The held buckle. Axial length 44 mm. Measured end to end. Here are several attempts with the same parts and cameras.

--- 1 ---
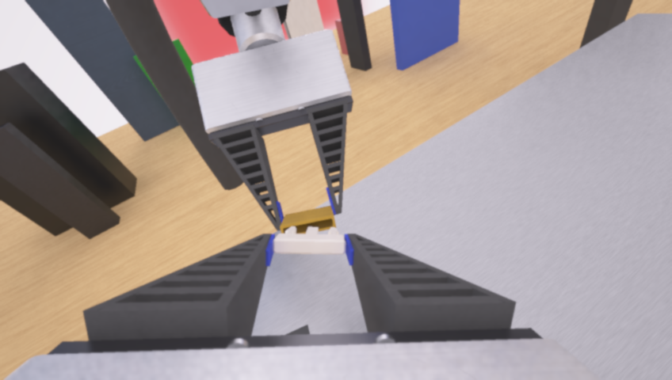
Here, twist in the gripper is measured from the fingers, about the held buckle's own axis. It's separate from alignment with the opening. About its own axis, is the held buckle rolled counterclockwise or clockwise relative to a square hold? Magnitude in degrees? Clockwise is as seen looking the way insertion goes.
0°
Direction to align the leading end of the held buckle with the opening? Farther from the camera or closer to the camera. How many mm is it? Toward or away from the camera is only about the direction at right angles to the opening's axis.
Closer, 1.0 mm
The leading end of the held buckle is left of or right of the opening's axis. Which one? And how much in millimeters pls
Right, 3.3 mm
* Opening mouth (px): [308, 227]
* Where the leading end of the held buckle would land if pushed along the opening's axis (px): [313, 228]
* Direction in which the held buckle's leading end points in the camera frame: [-0.01, -0.07, 1.00]
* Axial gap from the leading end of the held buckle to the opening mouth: 3.5 mm

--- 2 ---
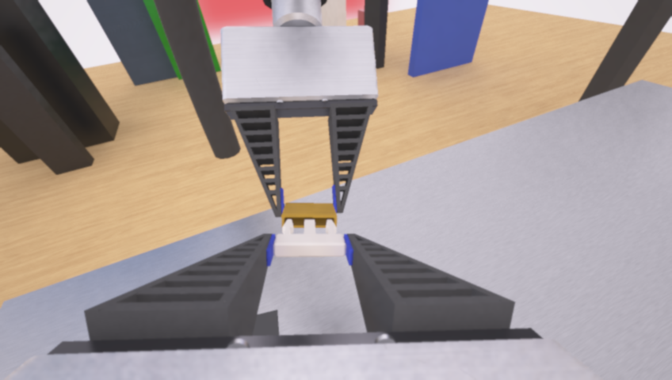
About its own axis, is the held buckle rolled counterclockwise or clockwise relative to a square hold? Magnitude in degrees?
0°
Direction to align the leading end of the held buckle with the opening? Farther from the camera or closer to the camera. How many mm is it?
0.0 mm
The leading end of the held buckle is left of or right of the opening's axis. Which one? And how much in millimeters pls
0.0 mm
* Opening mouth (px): [309, 221]
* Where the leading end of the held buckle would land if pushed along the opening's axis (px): [309, 221]
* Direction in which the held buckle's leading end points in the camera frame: [-0.07, -0.22, 0.97]
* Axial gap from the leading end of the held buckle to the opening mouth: 3.0 mm

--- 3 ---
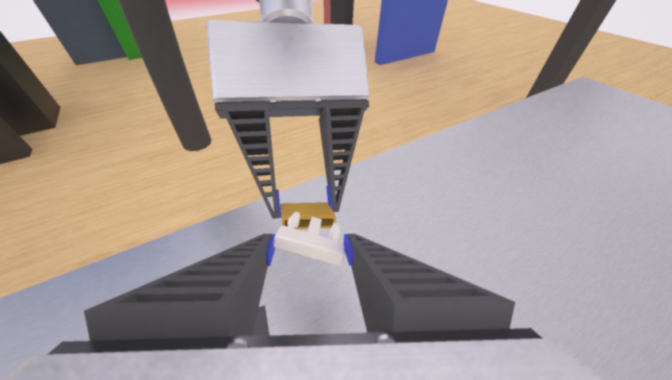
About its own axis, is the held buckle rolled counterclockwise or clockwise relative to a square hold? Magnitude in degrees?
Clockwise, 15°
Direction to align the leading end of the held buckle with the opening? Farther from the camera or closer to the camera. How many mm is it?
Farther, 2.4 mm
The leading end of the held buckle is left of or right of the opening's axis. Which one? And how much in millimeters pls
Right, 4.4 mm
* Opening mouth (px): [309, 223]
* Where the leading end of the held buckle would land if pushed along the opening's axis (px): [314, 217]
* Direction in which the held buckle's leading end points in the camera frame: [0.04, -0.27, 0.96]
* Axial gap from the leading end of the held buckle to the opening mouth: 6.6 mm

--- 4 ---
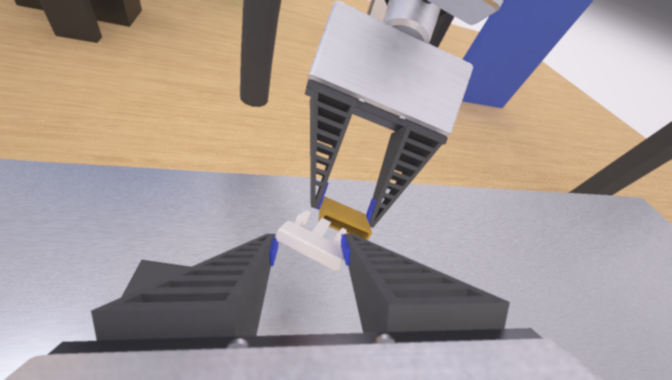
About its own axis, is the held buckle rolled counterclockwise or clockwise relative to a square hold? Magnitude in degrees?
Clockwise, 23°
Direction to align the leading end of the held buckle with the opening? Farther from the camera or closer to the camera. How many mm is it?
Farther, 7.5 mm
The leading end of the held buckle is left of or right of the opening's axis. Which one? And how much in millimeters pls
Left, 13.5 mm
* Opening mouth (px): [345, 227]
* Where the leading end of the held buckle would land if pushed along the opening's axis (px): [324, 220]
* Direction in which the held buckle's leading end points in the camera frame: [0.19, -0.23, 0.95]
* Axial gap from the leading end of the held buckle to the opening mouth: 4.5 mm

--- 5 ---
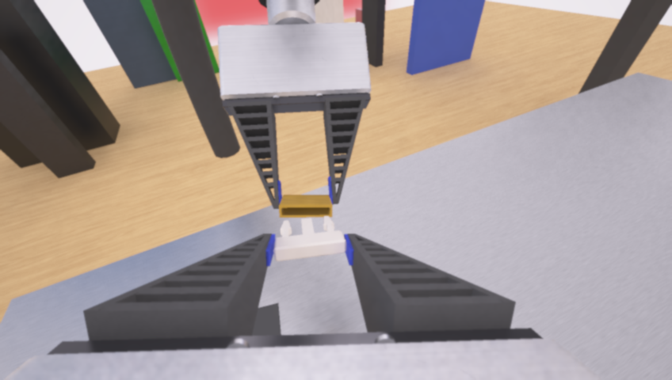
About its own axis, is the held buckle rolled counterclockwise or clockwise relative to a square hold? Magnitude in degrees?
Counterclockwise, 6°
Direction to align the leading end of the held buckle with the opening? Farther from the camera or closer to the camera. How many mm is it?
Closer, 3.7 mm
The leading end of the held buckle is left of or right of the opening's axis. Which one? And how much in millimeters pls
Right, 0.5 mm
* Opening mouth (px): [306, 211]
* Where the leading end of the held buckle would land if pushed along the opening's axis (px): [306, 216]
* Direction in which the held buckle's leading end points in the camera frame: [-0.13, -0.25, 0.96]
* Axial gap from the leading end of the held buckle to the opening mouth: 11.7 mm

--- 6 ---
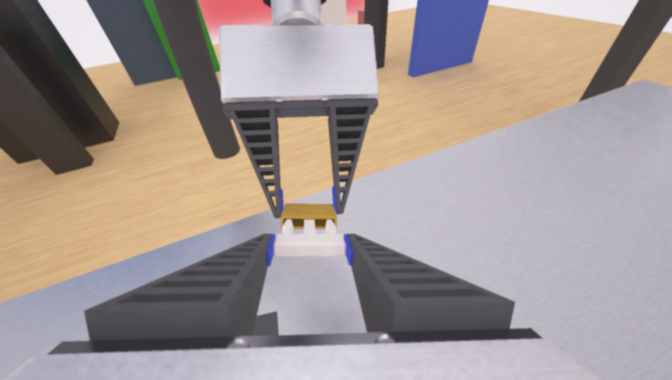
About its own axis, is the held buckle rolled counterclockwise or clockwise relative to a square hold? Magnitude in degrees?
0°
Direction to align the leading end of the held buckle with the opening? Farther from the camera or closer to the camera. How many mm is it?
0.0 mm
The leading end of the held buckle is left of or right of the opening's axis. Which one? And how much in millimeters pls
0.0 mm
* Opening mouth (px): [309, 222]
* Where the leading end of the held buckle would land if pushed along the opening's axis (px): [309, 222]
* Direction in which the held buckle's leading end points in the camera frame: [-0.08, -0.22, 0.97]
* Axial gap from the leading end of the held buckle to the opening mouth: 0.2 mm

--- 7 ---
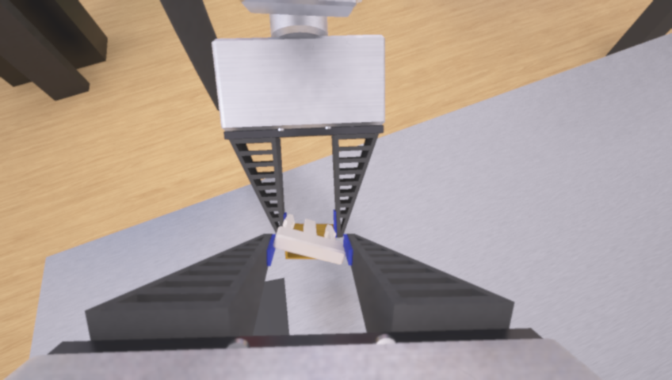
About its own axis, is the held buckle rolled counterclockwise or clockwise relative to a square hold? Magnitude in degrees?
Clockwise, 16°
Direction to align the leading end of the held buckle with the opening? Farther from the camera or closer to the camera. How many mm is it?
Farther, 31.5 mm
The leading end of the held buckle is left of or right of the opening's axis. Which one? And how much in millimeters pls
Left, 1.4 mm
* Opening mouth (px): [310, 254]
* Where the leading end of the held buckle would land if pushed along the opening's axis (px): [309, 219]
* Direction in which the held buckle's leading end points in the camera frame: [-0.07, -0.22, 0.97]
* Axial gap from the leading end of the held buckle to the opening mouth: 4.2 mm

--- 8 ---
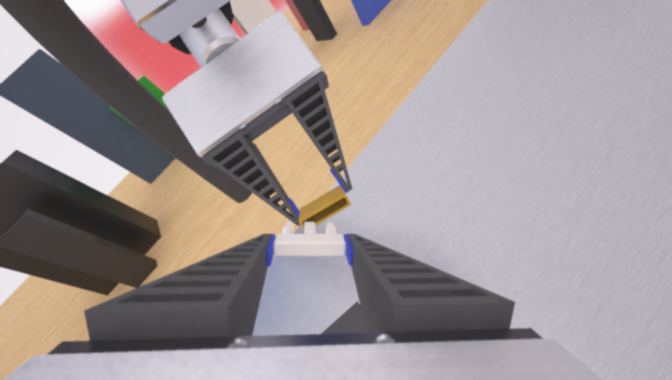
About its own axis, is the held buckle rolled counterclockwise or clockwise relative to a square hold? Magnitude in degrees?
0°
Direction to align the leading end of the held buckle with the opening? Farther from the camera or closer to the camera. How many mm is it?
Closer, 5.7 mm
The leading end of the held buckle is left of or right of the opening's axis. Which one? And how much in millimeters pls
Left, 11.3 mm
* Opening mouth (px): [325, 212]
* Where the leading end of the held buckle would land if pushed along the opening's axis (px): [309, 222]
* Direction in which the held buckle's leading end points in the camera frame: [-0.07, -0.17, 0.98]
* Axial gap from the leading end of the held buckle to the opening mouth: 5.6 mm
